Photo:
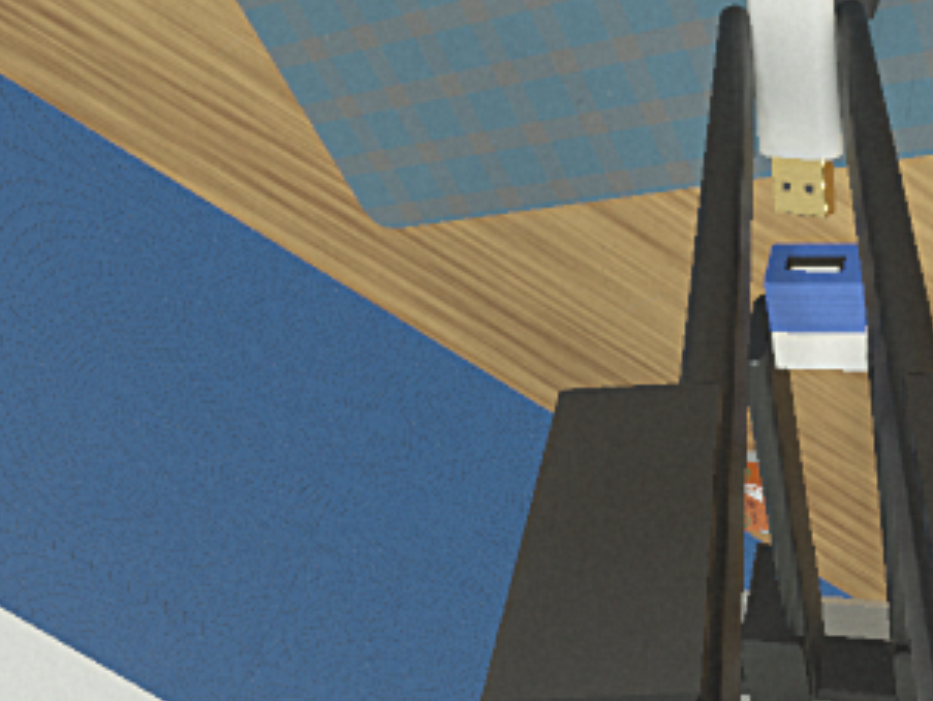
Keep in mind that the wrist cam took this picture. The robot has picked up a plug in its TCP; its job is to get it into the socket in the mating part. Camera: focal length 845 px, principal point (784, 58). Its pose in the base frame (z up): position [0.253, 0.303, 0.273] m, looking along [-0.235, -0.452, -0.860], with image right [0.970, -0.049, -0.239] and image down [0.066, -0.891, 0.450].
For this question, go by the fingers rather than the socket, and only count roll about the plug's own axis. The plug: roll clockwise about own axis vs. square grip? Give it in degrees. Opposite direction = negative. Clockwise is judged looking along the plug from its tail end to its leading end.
31
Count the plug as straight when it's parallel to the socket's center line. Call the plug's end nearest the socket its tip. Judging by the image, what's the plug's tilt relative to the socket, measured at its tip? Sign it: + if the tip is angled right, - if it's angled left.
-2°
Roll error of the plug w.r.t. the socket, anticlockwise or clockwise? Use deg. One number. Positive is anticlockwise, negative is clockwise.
-22
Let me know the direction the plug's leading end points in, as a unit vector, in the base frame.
[0.10, -0.94, 0.32]
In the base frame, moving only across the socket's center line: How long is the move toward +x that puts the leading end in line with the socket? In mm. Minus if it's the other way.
1
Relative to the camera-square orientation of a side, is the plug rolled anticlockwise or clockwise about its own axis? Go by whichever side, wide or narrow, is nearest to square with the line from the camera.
clockwise
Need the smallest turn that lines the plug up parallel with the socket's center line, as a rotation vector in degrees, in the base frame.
[17, 1, -3]
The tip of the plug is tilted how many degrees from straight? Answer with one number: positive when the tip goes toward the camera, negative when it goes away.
+17°
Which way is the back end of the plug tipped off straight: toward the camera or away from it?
The back end is tipped away from the camera.
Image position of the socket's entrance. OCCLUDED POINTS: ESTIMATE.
(815, 263)
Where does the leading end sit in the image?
(805, 212)
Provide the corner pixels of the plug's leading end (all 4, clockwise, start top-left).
(774, 212), (785, 205), (836, 211), (826, 218)
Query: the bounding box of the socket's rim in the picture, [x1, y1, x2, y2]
[784, 255, 845, 270]
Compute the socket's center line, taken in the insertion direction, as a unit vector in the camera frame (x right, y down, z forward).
[0.10, 0.90, 0.42]
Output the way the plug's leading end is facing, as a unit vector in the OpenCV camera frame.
[0.07, 0.99, 0.13]
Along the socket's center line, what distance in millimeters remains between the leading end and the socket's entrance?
12 mm
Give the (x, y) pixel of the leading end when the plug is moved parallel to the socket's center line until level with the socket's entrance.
(810, 259)
